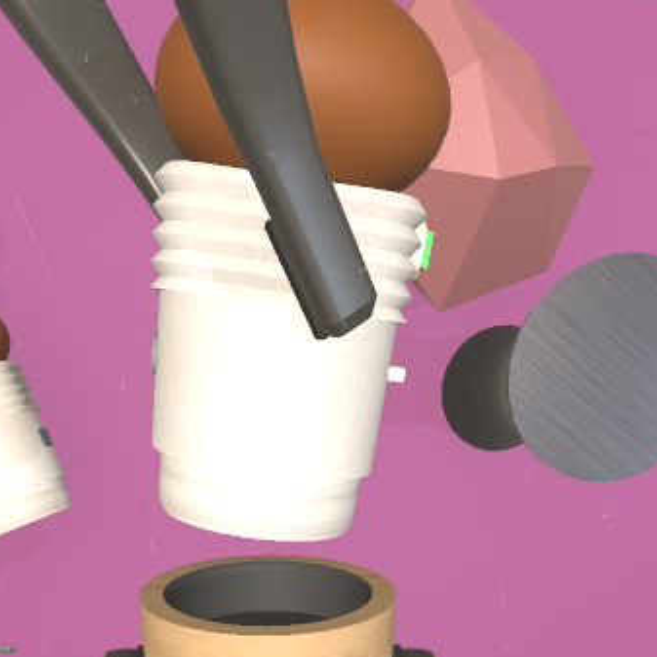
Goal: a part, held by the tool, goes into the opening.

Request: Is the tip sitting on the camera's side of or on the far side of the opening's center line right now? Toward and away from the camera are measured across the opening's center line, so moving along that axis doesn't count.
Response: Far side
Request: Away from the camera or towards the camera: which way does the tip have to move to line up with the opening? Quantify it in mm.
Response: 6.6 mm towards
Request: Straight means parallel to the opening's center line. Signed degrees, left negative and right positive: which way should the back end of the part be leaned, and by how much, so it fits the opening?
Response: -8°
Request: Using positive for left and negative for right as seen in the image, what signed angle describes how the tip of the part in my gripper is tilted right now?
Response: 8°
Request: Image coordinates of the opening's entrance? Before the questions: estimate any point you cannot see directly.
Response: (267, 589)
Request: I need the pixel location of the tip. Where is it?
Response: (255, 515)
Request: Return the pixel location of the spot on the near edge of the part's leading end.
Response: (255, 538)
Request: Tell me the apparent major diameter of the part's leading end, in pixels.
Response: 185
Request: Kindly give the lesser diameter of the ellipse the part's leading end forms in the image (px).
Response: 42
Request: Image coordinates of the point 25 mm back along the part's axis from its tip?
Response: (274, 348)
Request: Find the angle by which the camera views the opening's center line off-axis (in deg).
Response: 72
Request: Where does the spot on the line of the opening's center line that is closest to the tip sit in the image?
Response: (267, 524)
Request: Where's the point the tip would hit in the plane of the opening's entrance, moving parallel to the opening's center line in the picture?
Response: (256, 577)
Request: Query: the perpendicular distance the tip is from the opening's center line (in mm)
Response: 6.9
